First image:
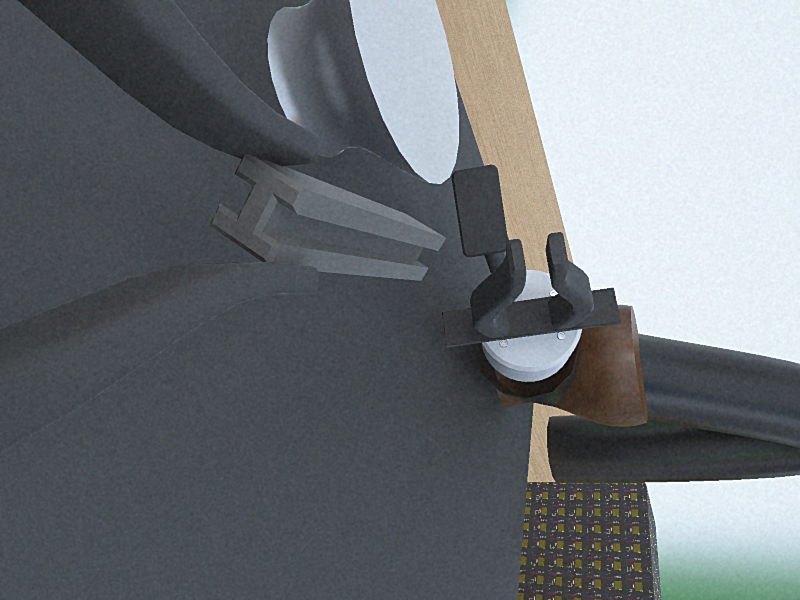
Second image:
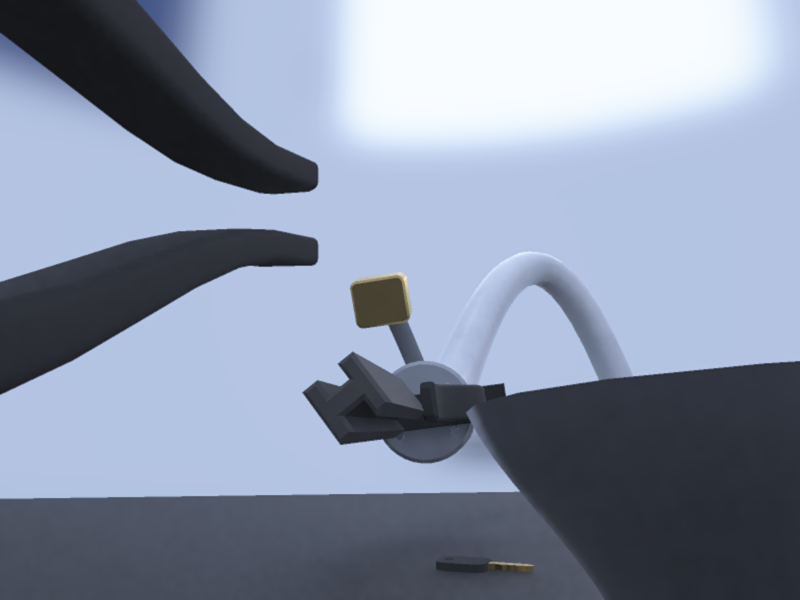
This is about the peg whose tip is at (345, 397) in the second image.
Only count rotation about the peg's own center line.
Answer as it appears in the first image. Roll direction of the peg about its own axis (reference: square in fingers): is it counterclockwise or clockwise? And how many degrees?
31° clockwise

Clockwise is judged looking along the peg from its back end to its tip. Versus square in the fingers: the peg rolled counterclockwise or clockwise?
clockwise

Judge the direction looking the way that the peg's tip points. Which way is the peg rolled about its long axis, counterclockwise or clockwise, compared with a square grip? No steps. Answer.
clockwise
